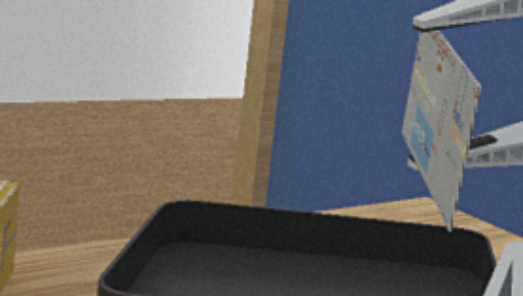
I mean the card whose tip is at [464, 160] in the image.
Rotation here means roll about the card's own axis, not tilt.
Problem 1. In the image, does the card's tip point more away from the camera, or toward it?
toward
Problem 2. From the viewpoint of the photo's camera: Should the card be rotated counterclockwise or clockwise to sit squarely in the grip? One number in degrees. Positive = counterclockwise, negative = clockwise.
8
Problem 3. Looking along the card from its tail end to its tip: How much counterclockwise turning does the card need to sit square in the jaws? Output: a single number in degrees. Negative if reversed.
-8
